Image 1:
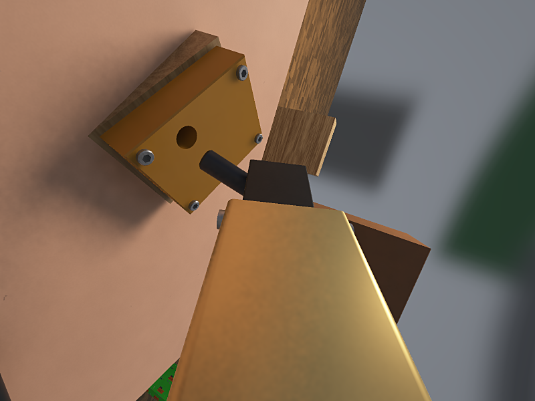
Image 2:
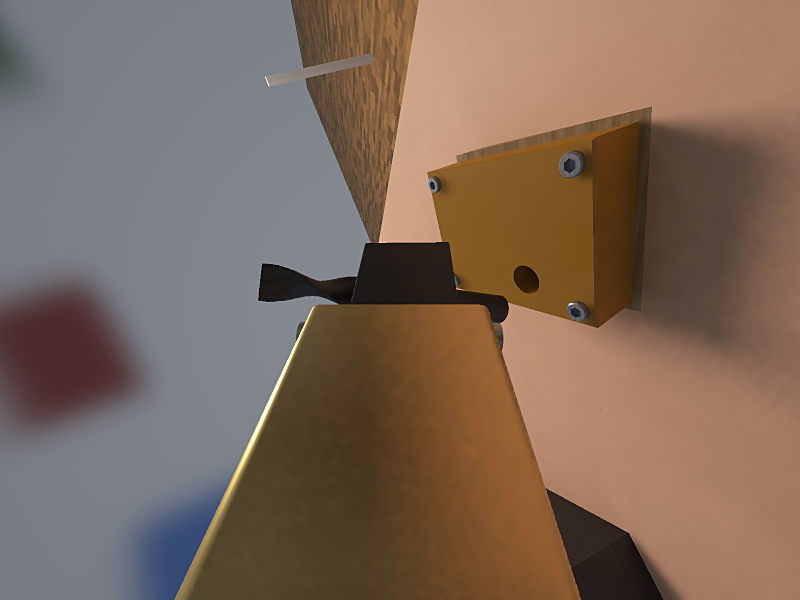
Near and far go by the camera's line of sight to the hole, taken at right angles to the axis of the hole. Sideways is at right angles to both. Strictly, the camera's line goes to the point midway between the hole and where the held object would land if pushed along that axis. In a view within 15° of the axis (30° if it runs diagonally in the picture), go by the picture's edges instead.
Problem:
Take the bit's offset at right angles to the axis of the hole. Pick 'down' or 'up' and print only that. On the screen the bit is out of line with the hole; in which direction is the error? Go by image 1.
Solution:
down
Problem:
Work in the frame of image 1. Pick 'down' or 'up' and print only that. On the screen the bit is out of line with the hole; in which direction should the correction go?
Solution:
up
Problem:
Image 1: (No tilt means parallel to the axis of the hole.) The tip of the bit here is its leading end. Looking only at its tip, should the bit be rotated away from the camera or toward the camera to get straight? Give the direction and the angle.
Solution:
Away from the camera, 30°
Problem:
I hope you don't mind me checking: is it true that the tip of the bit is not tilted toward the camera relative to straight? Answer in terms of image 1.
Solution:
No
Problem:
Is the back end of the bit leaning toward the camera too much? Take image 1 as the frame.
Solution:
No
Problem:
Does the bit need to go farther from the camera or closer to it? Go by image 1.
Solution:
Farther from the camera, by 3.9 mm.
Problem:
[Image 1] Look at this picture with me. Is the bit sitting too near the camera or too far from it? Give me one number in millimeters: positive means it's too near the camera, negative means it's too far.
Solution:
+3.9 mm
